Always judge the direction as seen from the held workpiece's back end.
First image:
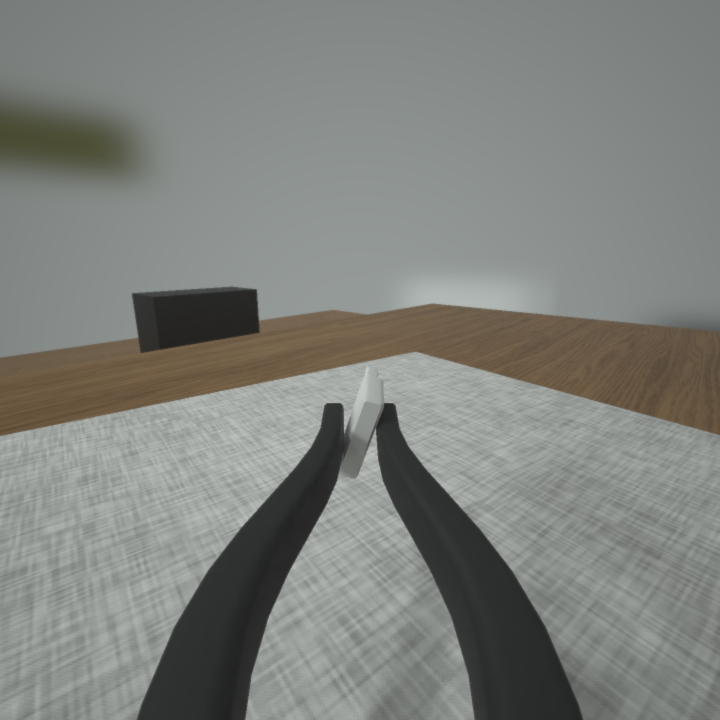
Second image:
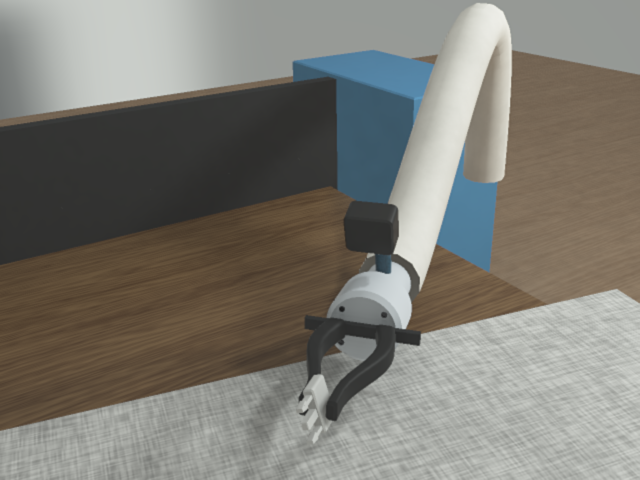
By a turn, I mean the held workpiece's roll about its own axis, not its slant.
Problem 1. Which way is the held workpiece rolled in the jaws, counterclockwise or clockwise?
clockwise
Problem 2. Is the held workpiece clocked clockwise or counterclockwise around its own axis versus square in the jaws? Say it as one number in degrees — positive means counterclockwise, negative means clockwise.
-17.6
